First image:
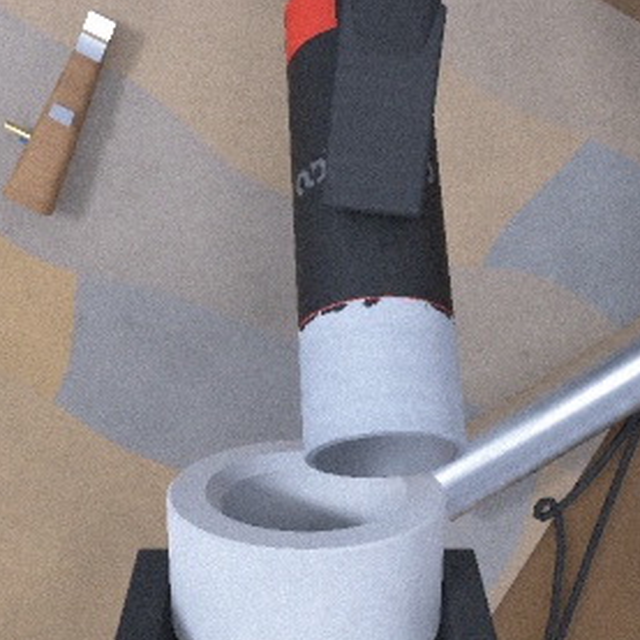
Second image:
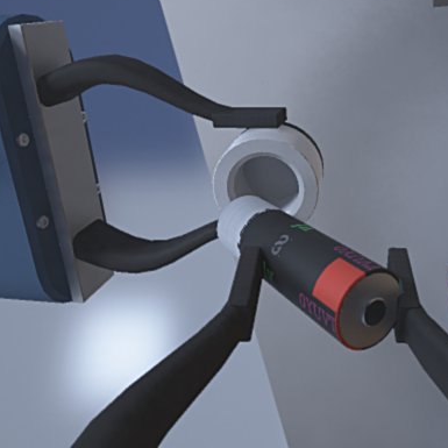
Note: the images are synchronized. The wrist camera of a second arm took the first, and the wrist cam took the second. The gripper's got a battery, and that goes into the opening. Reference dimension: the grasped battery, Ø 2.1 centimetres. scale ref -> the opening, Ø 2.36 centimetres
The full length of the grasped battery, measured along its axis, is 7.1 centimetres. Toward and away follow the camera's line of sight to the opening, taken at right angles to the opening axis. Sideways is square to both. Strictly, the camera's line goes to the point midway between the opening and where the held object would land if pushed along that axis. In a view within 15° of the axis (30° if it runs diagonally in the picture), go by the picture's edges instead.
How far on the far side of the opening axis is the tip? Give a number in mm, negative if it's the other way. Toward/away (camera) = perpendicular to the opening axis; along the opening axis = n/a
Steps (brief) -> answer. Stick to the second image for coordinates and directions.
The second image: tip at (245, 224), opening at (265, 189)
The first image: tip at (385, 457), opening at (306, 487)
Let g be the gap along the axis, d the offset away from the second image's camera, and s the offset to the right in the second image
s ≈ -0.8 mm
In the second image it looks 13.9 mm out along the axis: 0.41 g + 0.91 d + 0.01 s = 13.9
In the first image it looks 3.8 mm out along the axis: 0.92 g - 0.19 d + 0.35 s = 3.8
Solving: g = 6.9 mm, d = 12.2 mm
Answer: +12.2
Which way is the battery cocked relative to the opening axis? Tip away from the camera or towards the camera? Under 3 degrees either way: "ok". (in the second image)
Away
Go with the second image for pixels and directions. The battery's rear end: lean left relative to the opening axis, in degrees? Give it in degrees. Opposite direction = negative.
-31
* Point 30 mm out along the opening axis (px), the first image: (306, 270)
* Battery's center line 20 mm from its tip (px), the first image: (375, 315)
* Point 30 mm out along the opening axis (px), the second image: (247, 226)
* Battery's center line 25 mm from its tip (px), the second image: (280, 248)
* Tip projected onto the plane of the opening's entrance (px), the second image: (249, 215)
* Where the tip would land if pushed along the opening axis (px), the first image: (384, 507)
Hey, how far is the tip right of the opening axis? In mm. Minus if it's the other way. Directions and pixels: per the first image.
+10.5
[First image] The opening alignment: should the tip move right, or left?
Left
